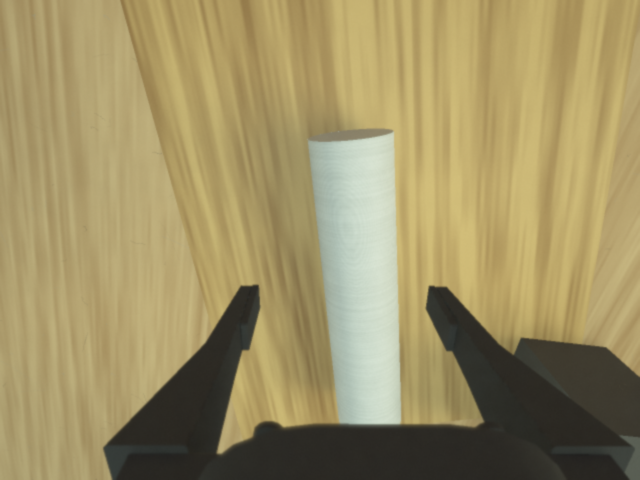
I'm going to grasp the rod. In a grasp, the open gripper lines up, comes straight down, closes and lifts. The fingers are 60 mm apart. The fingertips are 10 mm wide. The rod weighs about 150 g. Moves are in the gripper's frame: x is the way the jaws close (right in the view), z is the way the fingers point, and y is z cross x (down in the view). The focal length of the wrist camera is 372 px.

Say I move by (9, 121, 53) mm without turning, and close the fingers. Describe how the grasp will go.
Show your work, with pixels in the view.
Open fingertips: (296, 423) and (394, 423)
Their height above the table: 14 mm
Way in: clear.
Between the pads: nothing. They close 5 mm to the side of it.
Answer: The fingers miss it, and close on air.
